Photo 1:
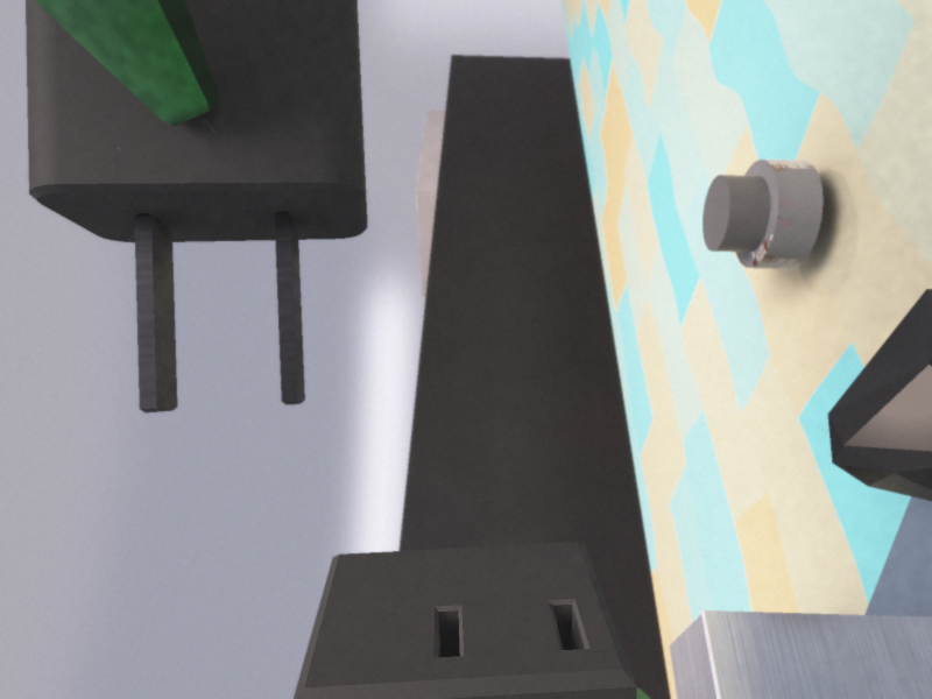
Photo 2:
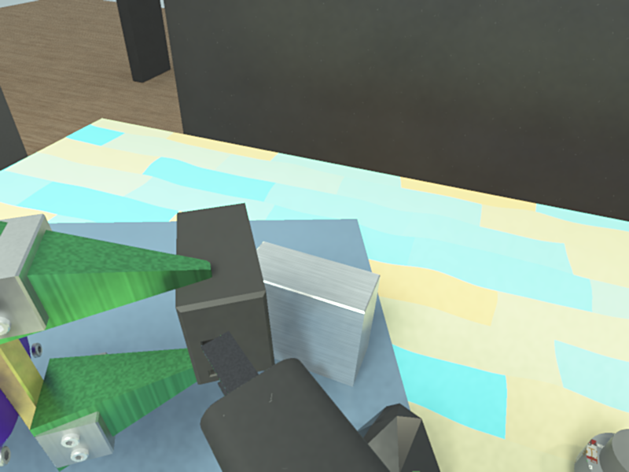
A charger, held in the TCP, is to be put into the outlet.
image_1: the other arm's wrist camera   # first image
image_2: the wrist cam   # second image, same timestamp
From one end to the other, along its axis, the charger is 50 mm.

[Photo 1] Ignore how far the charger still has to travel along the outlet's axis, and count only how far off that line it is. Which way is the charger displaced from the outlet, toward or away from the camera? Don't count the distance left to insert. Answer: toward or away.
away
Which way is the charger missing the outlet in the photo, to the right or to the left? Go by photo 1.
It's missing it to the left.
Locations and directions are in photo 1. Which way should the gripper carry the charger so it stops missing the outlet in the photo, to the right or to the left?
It should carry it to the right.
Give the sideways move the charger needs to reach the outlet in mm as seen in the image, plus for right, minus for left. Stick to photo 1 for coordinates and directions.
+26 mm
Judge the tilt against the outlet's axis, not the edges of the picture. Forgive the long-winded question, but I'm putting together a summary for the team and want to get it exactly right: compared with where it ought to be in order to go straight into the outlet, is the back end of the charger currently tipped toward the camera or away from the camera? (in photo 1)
Away
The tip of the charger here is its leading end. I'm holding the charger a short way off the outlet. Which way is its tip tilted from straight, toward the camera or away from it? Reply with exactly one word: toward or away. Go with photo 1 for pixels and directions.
toward
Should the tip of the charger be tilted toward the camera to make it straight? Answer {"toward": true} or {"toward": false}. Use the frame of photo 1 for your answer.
{"toward": false}
